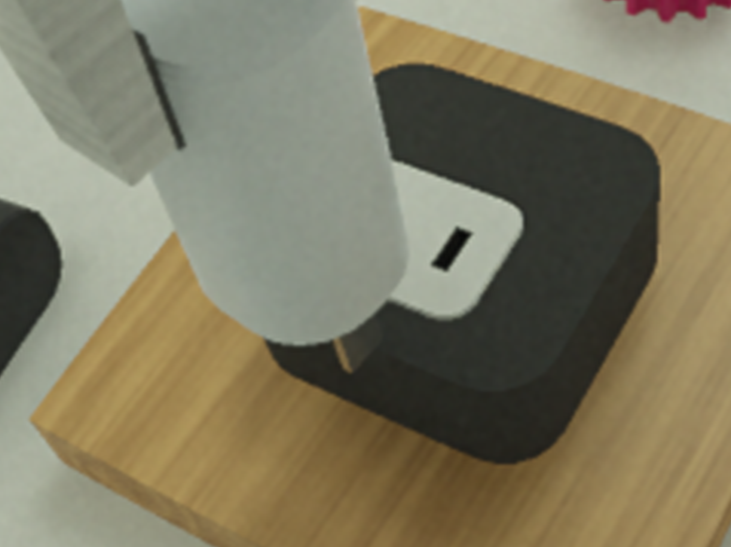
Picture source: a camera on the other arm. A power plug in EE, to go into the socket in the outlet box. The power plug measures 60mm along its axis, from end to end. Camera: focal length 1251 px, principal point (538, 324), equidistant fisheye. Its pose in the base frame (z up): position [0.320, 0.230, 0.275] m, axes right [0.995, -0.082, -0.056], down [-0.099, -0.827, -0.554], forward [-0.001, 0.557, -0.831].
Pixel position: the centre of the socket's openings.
(412, 233)

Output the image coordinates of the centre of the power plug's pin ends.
(328, 331)

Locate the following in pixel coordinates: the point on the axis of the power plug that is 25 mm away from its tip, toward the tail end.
(287, 213)

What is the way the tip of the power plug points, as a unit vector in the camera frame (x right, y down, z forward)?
[0.06, 0.55, 0.83]

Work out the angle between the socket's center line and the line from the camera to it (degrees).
39

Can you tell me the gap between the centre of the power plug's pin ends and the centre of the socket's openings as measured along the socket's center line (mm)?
1.5

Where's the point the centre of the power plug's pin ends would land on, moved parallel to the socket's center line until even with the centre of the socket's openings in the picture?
(330, 338)

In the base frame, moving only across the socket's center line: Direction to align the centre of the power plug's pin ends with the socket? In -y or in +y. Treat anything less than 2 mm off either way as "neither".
+y

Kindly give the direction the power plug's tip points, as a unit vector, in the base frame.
[0.00, 0.00, -1.00]

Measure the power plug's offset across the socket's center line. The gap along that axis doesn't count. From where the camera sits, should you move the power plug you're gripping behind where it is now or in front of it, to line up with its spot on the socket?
Behind

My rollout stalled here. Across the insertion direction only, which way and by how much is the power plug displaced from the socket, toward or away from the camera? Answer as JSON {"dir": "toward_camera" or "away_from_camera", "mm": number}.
{"dir": "toward_camera", "mm": 13.3}

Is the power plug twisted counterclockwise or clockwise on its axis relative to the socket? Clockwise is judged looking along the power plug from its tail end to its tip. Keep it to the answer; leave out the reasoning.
clockwise

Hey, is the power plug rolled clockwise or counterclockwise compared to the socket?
clockwise

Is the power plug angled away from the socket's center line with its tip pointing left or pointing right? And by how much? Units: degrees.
0 degrees

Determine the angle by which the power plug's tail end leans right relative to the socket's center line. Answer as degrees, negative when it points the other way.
0

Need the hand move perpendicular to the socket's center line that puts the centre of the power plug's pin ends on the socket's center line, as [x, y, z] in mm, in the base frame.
[11.4, 16.1, 0.0]

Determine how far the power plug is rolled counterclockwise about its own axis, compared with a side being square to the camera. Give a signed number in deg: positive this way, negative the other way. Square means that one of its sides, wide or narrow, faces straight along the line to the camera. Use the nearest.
32
